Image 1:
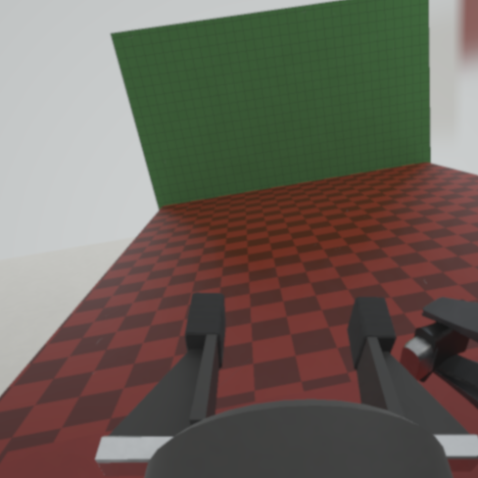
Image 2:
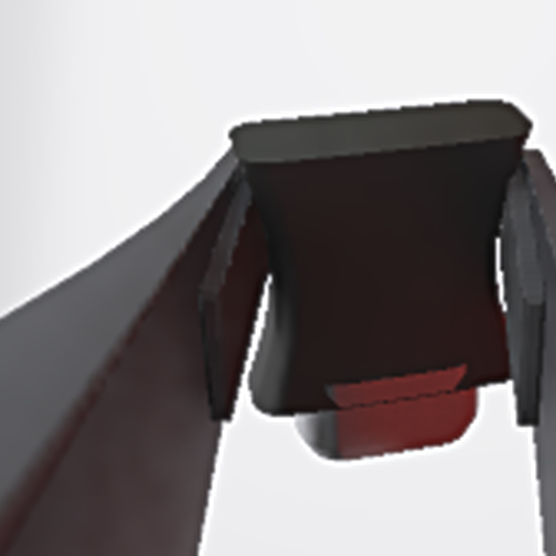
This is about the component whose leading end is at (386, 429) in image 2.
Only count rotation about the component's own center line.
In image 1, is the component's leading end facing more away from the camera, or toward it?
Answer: Toward
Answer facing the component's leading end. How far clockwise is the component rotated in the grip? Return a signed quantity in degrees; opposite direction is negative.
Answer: 16
